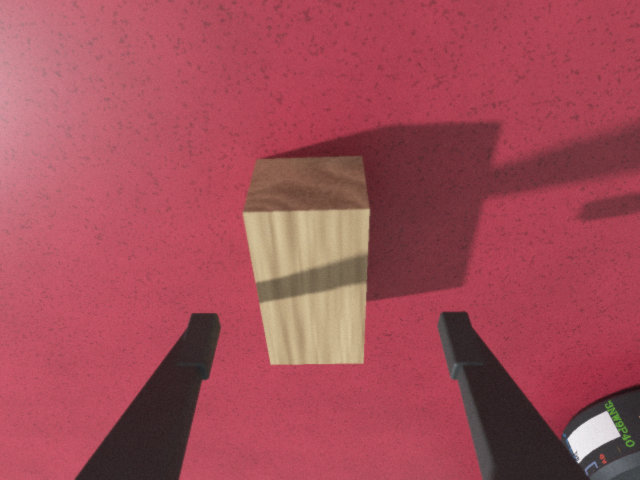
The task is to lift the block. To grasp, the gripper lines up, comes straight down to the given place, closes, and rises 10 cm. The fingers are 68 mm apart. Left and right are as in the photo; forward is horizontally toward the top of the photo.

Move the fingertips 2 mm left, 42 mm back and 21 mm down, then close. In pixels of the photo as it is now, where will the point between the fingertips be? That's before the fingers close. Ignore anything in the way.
(321, 348)

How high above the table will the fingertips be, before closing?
18 mm

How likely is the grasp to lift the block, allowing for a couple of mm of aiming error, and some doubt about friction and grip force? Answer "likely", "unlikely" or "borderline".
unlikely

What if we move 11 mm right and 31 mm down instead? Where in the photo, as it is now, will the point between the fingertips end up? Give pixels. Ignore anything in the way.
(358, 255)

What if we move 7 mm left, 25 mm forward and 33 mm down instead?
(306, 195)
